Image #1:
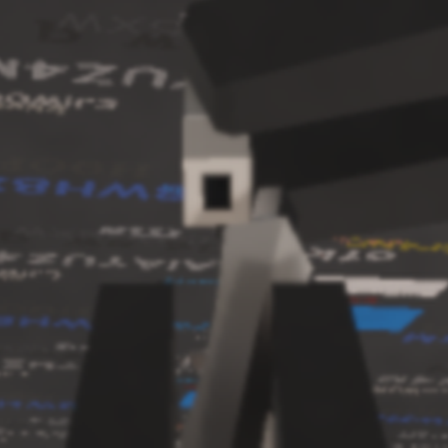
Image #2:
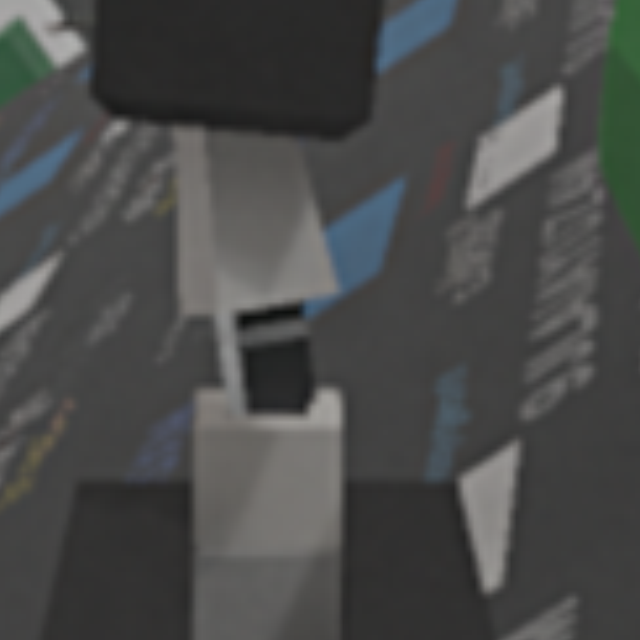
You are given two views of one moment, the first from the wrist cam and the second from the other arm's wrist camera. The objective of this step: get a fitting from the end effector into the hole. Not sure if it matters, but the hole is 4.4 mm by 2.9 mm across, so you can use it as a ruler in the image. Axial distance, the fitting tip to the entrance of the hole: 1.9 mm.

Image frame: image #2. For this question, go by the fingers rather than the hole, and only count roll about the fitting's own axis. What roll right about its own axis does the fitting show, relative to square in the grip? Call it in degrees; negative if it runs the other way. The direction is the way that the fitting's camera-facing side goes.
+23
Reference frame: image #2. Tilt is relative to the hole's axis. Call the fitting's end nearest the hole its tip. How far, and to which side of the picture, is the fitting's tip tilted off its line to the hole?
8° to the right
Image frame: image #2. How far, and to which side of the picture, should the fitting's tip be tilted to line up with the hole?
8° to the left
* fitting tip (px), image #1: (279, 201)
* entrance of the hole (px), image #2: (268, 408)
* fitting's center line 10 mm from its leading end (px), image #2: (246, 221)
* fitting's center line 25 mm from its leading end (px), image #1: (228, 421)
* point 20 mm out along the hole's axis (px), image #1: (220, 339)
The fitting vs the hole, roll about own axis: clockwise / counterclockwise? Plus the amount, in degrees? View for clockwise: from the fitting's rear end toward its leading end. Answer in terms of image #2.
counterclockwise, 22°
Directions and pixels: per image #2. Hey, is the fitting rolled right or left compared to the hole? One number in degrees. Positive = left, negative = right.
-22
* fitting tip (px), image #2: (273, 410)
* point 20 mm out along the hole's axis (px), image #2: (268, 54)
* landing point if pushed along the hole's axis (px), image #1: (278, 188)
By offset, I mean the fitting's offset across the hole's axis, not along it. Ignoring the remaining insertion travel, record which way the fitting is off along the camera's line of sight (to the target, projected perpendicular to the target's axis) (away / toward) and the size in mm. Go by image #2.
Toward, 6.1 mm
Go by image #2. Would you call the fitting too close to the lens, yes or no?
Yes
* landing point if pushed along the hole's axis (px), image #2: (273, 446)
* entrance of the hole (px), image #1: (217, 192)
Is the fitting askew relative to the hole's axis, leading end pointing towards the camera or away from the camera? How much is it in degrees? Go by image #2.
towards, 13°
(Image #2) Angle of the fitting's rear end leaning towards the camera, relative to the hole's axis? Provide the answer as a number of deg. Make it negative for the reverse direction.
-13
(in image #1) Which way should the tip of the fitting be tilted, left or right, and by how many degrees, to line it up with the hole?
Left, 13 degrees
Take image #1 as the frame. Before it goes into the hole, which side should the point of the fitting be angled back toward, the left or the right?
It should be angled back toward the left.
